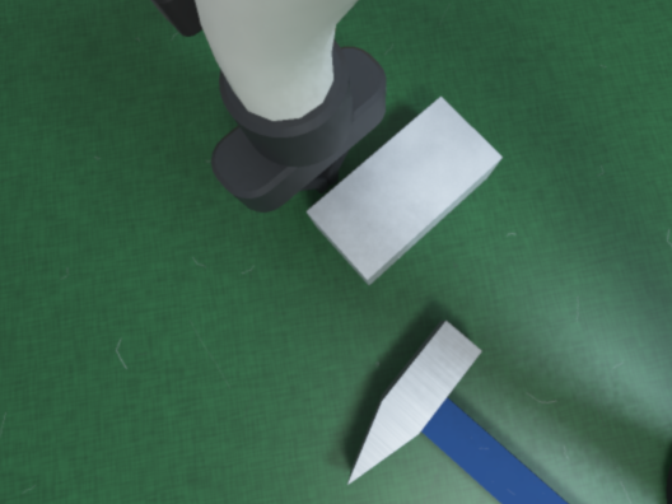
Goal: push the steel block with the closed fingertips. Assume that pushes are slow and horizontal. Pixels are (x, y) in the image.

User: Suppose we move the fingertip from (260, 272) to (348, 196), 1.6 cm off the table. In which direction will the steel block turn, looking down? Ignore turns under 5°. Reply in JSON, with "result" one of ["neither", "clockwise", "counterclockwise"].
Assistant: {"result": "clockwise"}
